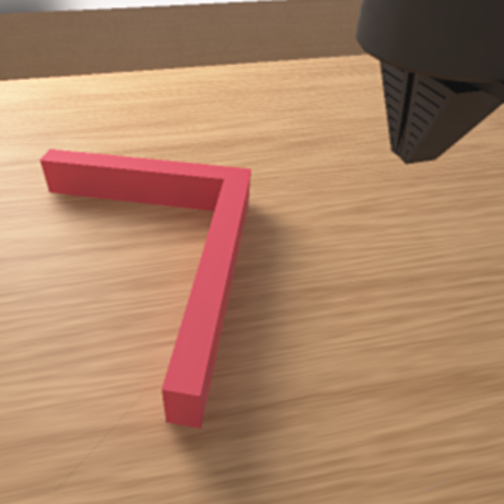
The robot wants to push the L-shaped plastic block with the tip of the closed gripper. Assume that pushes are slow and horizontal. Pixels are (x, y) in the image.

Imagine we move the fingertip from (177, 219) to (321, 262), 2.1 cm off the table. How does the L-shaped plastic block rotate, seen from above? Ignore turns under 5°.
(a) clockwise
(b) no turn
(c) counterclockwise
b
